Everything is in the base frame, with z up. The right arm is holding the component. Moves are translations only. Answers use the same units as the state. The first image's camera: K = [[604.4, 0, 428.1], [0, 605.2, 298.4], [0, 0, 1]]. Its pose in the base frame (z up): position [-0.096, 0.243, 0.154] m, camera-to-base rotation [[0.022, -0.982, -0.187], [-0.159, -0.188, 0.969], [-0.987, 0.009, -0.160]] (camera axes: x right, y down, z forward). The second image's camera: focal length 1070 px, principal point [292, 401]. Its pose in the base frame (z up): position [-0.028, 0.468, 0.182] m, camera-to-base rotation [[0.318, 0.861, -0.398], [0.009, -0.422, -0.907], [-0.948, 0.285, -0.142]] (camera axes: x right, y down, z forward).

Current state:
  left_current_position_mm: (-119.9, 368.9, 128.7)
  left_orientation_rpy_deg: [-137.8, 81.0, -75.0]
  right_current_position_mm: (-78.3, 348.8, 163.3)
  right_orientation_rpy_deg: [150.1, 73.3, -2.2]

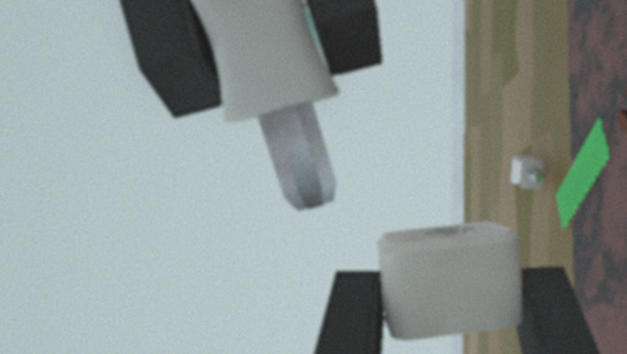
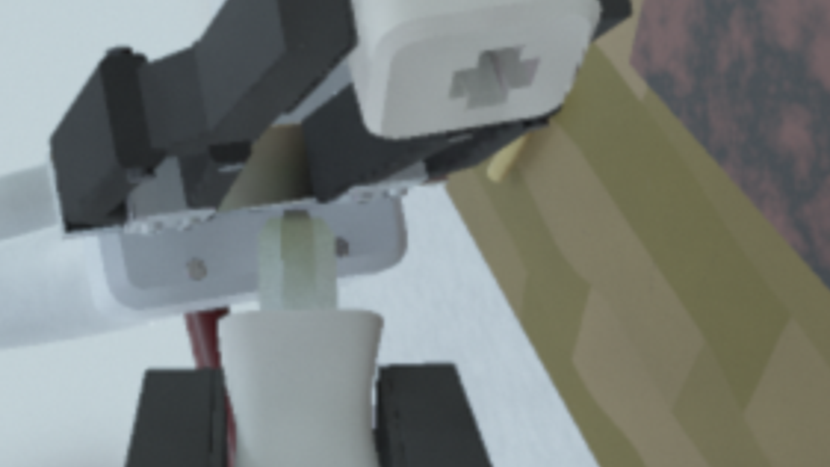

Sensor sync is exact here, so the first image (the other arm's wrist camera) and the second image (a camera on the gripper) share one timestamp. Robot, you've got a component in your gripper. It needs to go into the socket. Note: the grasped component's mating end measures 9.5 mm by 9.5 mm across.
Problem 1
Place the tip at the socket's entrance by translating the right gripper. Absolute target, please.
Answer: (-83.5, 359.9, 136.1)
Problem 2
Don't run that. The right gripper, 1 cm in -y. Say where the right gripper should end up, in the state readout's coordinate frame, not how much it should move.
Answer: (-78.3, 338.8, 163.3)
